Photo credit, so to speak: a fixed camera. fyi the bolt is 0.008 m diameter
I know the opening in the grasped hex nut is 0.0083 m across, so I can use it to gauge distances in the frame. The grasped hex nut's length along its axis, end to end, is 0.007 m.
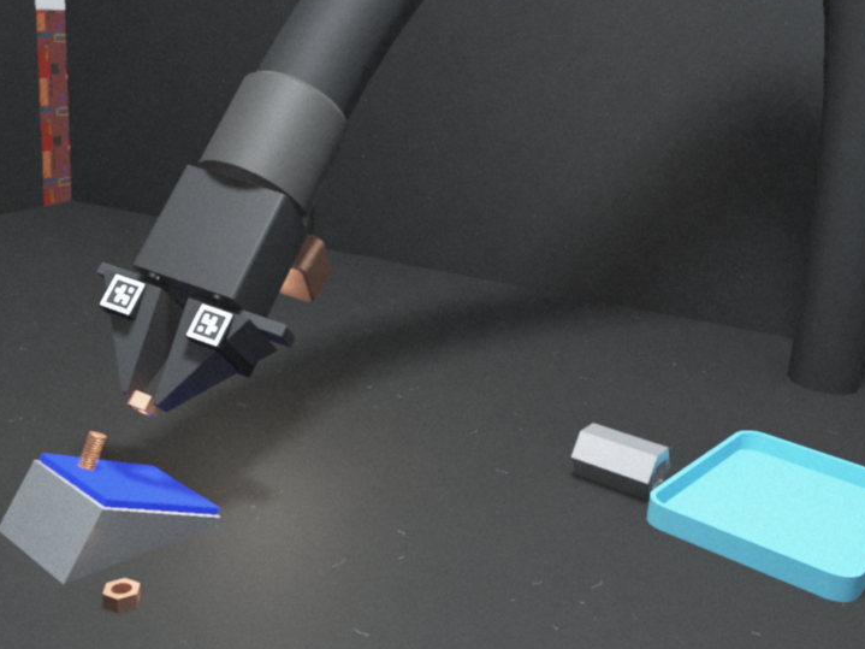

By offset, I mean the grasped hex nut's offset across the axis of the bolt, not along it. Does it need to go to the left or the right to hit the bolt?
left
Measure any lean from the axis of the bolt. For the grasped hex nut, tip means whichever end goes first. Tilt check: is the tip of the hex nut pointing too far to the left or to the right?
left
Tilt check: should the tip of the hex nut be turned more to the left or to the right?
right
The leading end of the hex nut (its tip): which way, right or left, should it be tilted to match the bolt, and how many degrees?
Right, 8°
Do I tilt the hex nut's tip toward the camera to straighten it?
No.
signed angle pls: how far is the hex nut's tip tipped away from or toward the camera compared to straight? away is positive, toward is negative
-16°
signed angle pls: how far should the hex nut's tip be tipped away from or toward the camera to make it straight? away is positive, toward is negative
+16°
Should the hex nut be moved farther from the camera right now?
Yes
